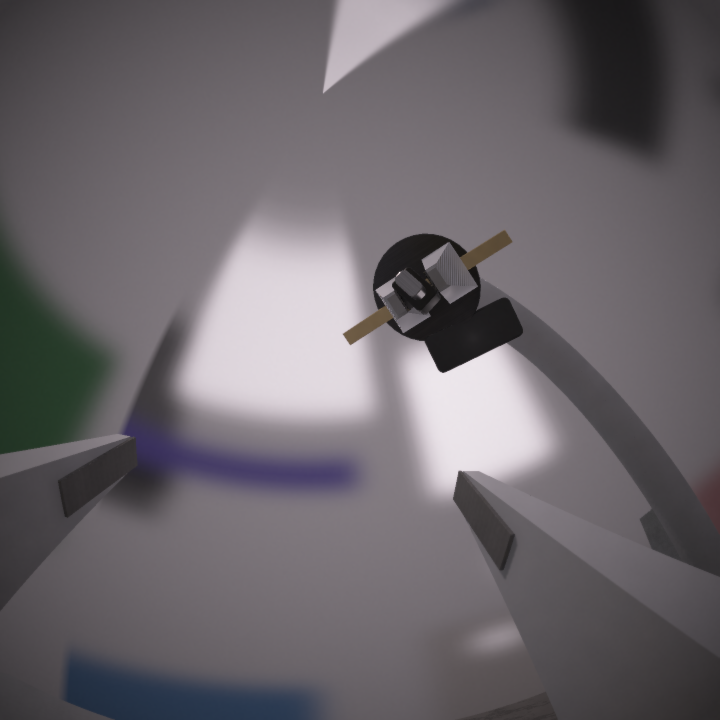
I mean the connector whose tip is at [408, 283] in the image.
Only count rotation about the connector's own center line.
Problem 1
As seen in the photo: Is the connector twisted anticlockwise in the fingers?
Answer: yes
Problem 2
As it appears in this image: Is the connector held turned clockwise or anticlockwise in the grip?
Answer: anticlockwise
